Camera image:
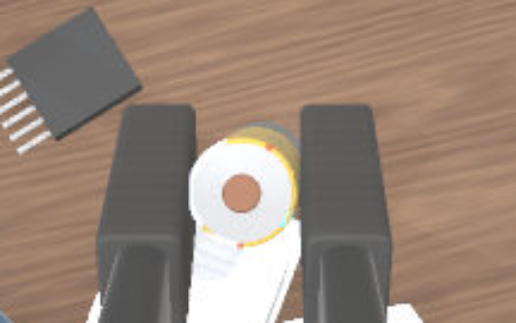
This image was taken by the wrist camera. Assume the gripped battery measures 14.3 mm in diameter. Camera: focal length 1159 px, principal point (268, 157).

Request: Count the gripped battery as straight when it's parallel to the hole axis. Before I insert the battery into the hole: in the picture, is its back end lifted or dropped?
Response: Dropped
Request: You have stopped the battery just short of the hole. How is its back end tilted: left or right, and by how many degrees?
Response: Left, 3°
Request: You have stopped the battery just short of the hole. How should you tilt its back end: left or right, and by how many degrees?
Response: Right, 3°
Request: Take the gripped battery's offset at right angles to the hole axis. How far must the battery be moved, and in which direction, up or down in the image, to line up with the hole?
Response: 10.9 mm down
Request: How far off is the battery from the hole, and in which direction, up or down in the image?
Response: 10.9 mm up
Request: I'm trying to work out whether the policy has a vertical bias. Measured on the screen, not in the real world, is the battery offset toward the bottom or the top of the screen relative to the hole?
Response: Top
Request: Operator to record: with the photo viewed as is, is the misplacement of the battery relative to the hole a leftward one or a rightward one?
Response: Rightward
